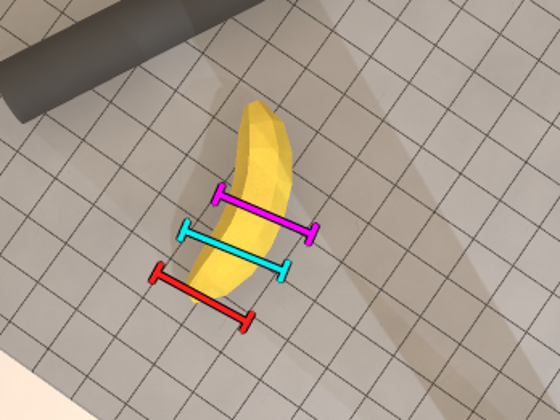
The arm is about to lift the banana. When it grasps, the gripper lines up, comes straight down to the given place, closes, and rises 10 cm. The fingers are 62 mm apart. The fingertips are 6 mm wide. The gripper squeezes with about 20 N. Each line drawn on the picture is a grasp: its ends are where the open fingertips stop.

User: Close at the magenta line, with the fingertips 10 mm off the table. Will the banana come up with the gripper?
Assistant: Yes.
